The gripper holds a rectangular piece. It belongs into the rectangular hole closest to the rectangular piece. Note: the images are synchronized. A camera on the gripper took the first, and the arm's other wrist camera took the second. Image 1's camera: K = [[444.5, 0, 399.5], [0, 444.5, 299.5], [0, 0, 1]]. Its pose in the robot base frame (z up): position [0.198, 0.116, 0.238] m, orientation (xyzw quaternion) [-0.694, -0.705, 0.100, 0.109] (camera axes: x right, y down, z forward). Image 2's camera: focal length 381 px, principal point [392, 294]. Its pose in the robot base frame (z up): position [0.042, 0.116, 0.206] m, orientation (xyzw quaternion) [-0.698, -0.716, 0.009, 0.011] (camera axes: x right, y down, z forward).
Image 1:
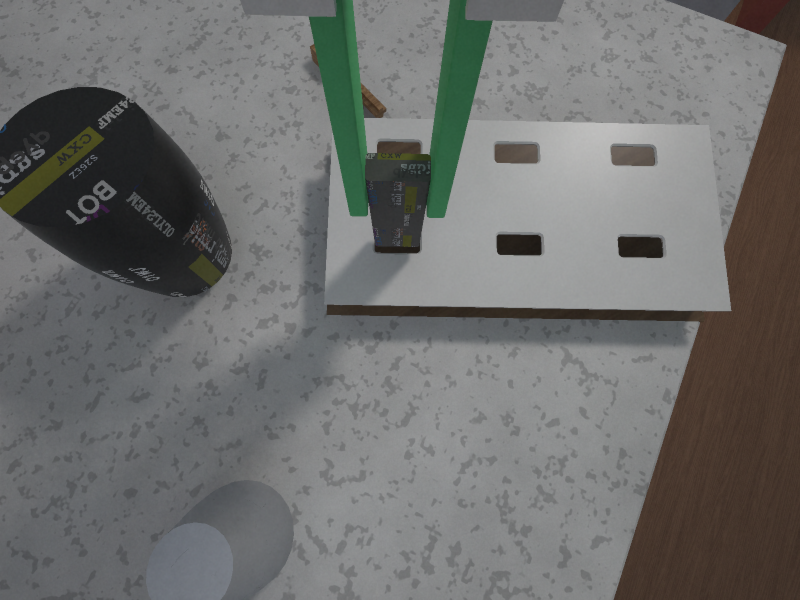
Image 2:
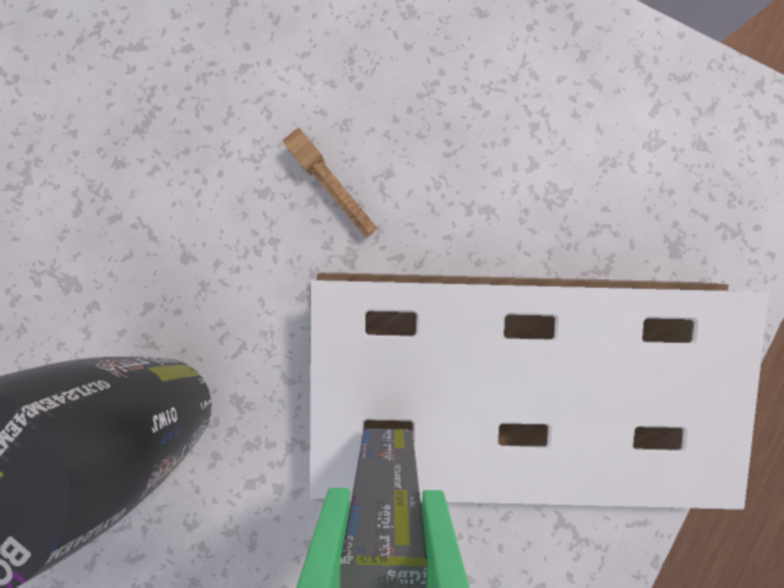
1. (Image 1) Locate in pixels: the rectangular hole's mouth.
[397, 241]
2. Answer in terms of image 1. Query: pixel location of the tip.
[397, 236]
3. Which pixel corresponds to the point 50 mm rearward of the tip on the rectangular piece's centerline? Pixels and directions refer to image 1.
[397, 195]
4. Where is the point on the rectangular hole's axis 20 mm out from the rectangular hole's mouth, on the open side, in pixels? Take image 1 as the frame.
[397, 228]
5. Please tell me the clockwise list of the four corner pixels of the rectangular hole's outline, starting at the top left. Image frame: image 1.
[374, 230], [420, 231], [420, 253], [374, 252]
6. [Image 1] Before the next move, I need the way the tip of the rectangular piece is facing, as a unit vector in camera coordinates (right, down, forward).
[-0.01, 0.18, 0.98]
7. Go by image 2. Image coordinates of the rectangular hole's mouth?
[388, 432]
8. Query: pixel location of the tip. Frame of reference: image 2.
[387, 440]
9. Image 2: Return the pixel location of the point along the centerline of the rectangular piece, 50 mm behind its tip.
[385, 514]
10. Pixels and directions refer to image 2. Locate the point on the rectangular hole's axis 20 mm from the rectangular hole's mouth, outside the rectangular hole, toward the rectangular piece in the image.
[387, 454]
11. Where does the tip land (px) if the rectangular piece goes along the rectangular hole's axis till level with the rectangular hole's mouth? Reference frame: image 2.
[387, 432]
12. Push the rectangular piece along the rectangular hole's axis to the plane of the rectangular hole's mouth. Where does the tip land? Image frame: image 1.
[397, 241]
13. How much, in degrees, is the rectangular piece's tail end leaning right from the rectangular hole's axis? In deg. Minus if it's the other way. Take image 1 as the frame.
0
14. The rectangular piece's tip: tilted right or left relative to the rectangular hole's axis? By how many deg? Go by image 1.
0 deg
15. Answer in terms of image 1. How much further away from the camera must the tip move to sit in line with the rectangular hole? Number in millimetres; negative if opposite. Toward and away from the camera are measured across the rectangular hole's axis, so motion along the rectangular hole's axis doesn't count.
0
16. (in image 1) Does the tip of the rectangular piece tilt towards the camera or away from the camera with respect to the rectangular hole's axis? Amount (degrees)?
0 deg
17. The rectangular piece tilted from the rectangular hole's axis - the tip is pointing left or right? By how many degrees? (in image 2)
0 deg
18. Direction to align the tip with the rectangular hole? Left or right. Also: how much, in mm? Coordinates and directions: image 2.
0 mm
